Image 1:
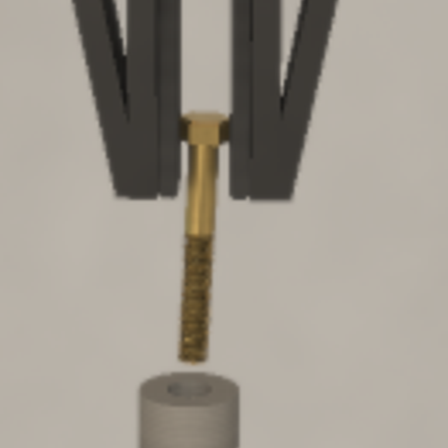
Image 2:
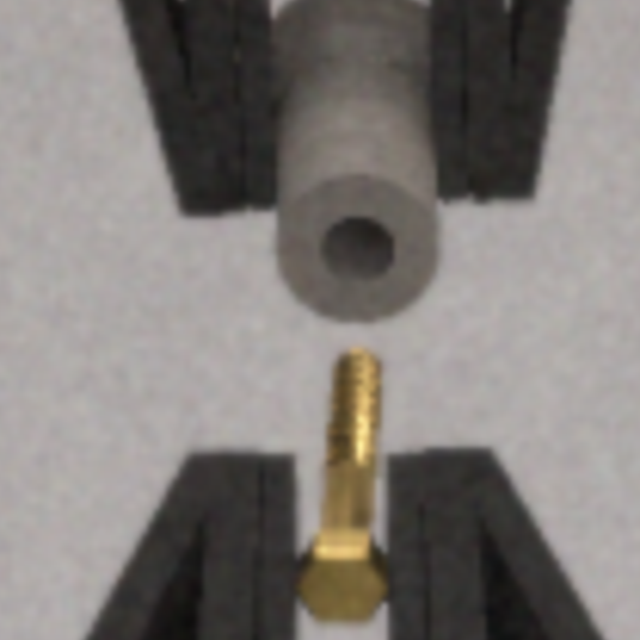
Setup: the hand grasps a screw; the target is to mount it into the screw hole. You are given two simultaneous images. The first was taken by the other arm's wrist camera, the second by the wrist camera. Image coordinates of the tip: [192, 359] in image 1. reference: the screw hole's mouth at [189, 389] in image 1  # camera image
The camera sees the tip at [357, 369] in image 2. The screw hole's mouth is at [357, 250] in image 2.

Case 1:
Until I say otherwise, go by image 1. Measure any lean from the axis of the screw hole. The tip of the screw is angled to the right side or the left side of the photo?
It is angled to the left side.

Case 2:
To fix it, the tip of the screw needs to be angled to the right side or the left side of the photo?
It needs to be angled to the right side.

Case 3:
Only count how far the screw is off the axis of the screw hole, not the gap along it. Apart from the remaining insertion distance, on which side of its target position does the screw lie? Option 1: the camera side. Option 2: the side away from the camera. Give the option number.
2

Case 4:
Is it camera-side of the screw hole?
No.

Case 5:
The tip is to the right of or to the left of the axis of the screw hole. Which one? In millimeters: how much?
0 mm

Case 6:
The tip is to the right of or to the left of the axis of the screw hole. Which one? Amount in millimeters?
0 mm
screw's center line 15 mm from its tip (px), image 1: [200, 208]
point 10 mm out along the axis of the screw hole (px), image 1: [189, 286]
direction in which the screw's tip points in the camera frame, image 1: [-0.05, 0.93, 0.36]
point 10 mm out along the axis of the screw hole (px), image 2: [359, 333]
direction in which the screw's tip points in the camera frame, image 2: [0.01, -0.51, 0.86]
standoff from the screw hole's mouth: 0 mm
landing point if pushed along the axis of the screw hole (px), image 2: [357, 368]
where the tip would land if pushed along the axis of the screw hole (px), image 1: [192, 361]
